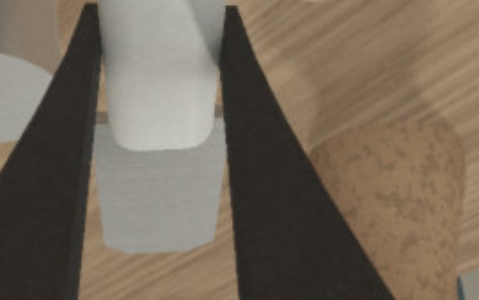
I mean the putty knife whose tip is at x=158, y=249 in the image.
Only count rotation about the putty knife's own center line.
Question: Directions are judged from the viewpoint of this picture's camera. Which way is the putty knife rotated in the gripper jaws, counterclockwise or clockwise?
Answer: counterclockwise
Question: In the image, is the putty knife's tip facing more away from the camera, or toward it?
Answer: away
